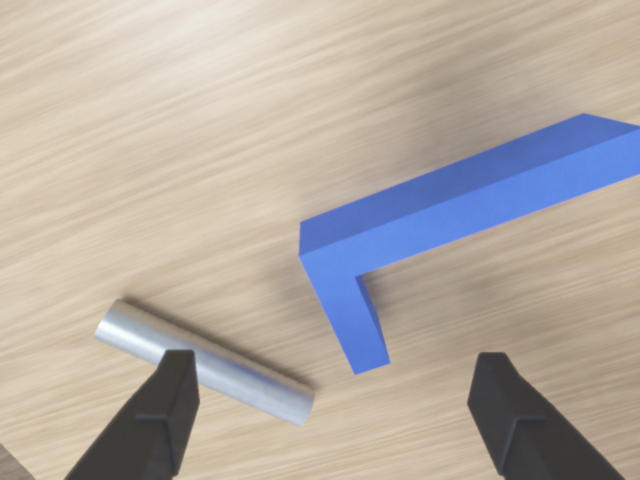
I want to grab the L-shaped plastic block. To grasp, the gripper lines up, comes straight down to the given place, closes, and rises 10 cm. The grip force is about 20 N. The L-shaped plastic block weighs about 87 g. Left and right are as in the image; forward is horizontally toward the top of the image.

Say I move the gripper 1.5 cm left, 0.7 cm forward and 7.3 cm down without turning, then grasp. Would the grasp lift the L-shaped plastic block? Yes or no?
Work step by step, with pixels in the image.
Open fingertips: (200, 247) and (380, 250)
Their height above the table: 0.9 cm
Way in: a finger hits the L-shaped plastic block at (397, 257).
Answer: No

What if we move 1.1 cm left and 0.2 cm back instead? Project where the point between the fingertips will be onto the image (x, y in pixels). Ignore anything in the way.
(297, 384)

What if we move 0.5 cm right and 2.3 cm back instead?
(349, 435)
